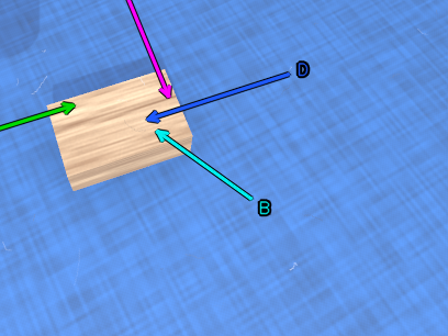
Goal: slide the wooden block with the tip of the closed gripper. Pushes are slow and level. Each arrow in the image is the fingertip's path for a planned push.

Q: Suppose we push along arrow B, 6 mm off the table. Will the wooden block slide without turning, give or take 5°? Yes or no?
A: No

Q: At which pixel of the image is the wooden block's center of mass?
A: [119, 129]

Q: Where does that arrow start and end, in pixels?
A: From [251, 198] to [157, 131]
